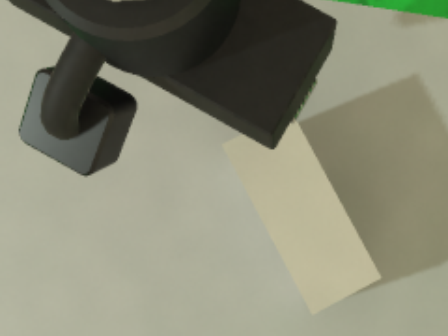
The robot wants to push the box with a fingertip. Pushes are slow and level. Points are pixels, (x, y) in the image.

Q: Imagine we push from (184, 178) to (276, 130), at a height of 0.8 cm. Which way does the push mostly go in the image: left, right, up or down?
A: right

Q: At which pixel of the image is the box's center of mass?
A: (300, 214)

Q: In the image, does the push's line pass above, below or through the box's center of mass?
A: Above it

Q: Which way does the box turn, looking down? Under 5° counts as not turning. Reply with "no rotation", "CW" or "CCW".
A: CW
